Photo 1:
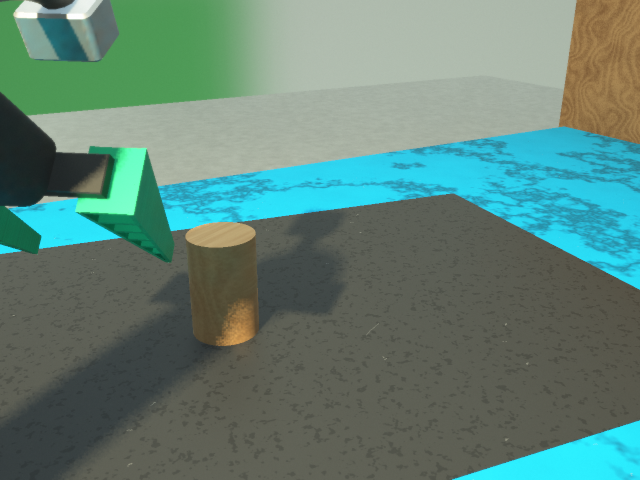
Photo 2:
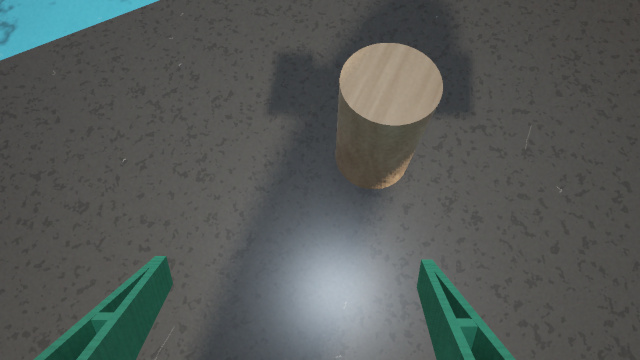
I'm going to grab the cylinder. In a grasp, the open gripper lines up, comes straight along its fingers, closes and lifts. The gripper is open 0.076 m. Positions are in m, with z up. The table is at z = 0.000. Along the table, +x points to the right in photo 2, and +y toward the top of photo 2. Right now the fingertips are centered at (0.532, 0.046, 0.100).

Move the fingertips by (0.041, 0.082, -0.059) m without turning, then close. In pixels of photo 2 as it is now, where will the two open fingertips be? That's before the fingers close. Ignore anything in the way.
(312, 136) and (450, 137)

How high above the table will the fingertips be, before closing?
0.042 m

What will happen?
It's held firmly, and lifts cleanly.

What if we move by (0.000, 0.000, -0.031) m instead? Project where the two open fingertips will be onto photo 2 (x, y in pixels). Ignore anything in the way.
(202, 283) and (399, 286)

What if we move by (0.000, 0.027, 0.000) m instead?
(184, 187) and (409, 189)

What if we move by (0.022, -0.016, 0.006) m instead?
(230, 324) and (512, 329)

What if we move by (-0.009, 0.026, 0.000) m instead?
(156, 191) and (382, 193)

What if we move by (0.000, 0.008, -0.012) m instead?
(187, 251) and (407, 254)

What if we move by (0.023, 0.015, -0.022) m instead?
(259, 238) and (460, 241)

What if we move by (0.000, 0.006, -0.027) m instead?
(201, 265) and (399, 268)
